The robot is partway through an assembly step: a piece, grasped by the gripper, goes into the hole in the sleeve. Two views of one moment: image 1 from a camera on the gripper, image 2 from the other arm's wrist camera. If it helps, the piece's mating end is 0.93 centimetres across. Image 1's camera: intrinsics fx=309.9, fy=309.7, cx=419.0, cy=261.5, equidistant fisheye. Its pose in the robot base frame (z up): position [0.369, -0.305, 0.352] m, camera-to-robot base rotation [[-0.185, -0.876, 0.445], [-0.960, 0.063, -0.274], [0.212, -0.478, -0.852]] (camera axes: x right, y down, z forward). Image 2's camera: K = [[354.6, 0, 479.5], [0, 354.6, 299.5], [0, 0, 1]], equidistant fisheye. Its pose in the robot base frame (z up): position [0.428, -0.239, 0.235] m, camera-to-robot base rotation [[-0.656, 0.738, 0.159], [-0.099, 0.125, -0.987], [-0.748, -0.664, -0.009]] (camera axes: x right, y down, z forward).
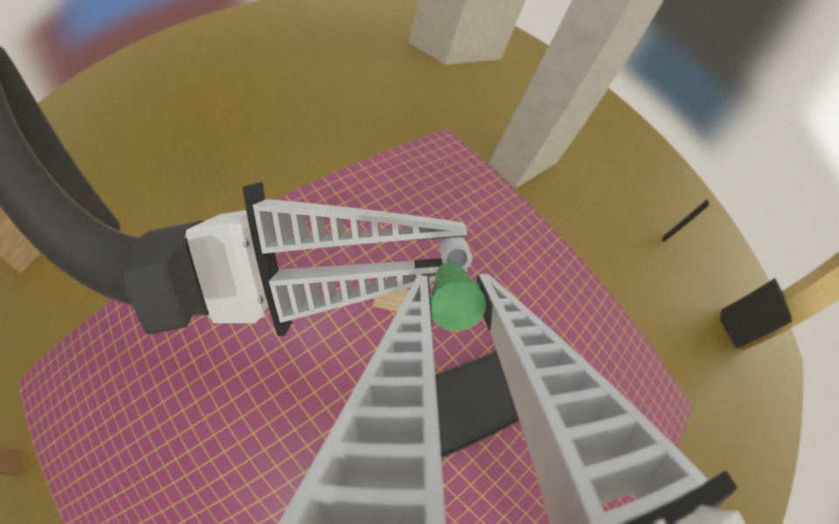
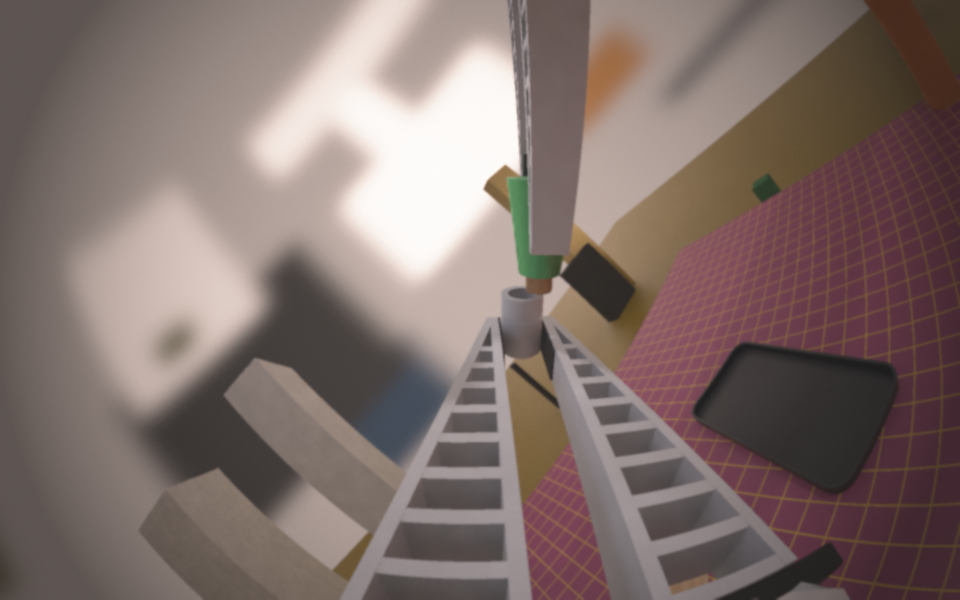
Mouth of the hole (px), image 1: (457, 258)
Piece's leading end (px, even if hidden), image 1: (449, 270)
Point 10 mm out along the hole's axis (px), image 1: (459, 265)
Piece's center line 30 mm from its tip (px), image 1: (455, 298)
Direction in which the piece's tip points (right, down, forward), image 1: [-0.01, -0.35, 0.94]
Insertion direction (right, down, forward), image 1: [-0.01, -0.35, 0.94]
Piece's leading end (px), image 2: (538, 290)
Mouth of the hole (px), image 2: (522, 293)
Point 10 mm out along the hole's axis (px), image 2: (523, 266)
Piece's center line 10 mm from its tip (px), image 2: (539, 262)
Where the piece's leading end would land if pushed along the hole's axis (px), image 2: (538, 297)
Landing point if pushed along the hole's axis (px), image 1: (448, 268)

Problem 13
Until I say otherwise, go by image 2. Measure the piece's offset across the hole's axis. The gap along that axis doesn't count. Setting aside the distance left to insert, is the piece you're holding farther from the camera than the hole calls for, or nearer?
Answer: Nearer

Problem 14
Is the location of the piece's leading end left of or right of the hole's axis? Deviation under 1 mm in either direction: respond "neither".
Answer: Right

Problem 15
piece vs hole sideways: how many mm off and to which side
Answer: 5.7 mm, right
